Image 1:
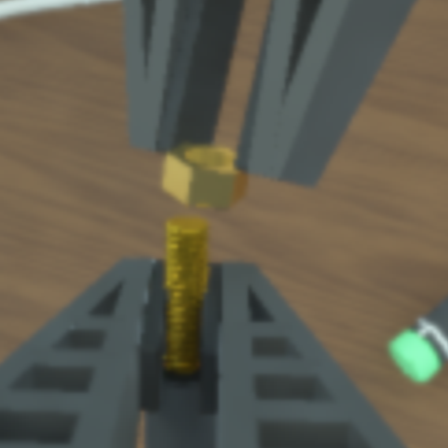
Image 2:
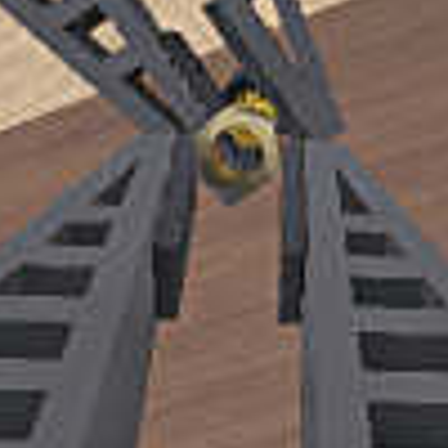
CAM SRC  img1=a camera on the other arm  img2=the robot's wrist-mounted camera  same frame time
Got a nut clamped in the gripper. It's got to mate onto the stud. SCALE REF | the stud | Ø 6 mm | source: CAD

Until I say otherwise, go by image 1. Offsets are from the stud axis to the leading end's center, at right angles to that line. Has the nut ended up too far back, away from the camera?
Yes
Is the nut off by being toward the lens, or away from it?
Away from the lens, 1.4 mm.
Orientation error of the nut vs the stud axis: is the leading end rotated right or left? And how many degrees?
7° left
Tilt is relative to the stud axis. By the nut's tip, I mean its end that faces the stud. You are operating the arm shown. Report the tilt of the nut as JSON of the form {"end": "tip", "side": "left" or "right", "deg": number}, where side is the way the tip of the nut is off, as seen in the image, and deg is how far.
{"end": "tip", "side": "left", "deg": 7}
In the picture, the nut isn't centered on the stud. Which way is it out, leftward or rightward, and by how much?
Rightward, 2.1 mm
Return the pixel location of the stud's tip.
[187, 222]
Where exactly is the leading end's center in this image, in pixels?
[203, 193]
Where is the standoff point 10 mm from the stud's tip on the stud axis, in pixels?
[188, 148]
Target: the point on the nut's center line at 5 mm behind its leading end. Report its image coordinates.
[209, 158]
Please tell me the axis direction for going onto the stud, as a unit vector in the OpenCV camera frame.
[-0.03, 0.94, 0.35]
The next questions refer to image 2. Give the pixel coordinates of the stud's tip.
[252, 125]
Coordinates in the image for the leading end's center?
[244, 147]
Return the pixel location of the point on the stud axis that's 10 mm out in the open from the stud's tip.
[250, 134]
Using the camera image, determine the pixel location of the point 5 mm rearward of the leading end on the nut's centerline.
[237, 152]
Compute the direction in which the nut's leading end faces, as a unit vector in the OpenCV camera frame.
[0.12, -0.11, 0.99]
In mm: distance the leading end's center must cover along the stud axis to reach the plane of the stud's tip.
3.5 mm
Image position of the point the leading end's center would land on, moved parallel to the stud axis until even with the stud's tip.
[245, 143]
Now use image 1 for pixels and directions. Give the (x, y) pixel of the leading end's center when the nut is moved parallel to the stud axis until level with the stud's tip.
[203, 219]
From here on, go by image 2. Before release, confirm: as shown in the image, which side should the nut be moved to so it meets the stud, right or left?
Right
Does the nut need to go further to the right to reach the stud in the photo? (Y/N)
Y
